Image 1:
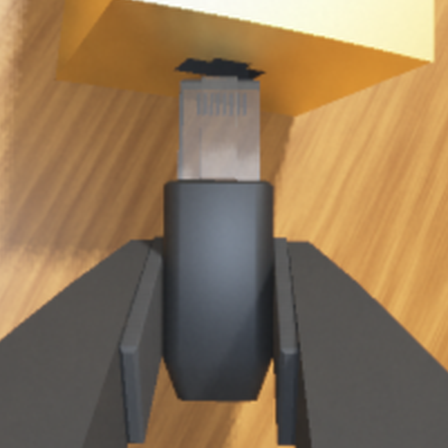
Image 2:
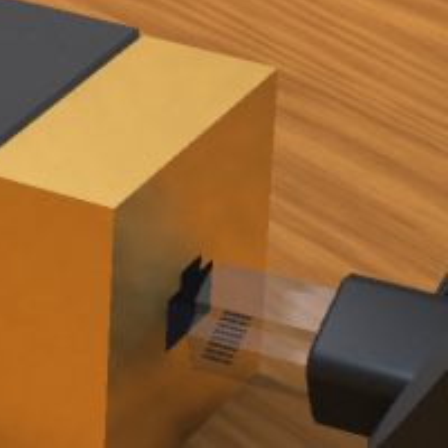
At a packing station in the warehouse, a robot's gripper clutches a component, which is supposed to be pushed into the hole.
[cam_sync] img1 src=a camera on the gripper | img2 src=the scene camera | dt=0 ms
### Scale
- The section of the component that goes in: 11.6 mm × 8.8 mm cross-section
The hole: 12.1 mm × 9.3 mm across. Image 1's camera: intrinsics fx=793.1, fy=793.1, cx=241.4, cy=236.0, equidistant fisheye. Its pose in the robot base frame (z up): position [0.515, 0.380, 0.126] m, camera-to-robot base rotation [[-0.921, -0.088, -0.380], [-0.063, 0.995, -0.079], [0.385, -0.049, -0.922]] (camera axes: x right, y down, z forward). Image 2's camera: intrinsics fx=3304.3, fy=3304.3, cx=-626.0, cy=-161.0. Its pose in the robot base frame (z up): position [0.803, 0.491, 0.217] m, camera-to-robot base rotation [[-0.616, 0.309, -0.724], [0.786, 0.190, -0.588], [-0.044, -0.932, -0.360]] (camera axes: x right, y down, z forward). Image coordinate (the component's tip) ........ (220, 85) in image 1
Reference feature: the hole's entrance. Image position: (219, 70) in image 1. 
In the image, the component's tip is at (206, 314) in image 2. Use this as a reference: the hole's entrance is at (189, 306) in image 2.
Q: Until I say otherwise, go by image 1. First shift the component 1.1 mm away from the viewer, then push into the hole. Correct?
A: No. That move goes the wrong way. Tilt the component's rear end 3.3° to the left, pivoting on its tip. Twist it 23.2° clockwise, as seen from its rear end. Move the component 1.1 mm toward the viewer. Then slide it straight in.
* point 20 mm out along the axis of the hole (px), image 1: (210, 204)
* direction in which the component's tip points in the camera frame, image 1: [0.01, -1.00, 0.05]
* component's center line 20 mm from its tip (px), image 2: (372, 358)
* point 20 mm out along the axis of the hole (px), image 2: (350, 353)
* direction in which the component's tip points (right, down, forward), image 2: [-0.82, -0.17, 0.54]
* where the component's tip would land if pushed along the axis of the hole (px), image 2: (191, 310)
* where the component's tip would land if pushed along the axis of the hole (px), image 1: (221, 73)
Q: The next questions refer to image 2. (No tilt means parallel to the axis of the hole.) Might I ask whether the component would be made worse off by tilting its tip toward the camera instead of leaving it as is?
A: Yes
